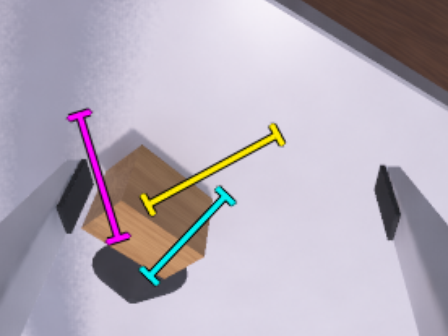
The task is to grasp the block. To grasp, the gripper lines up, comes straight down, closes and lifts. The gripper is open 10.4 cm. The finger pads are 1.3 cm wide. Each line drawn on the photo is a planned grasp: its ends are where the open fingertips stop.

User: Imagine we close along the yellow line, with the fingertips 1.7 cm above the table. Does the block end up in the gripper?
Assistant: No.
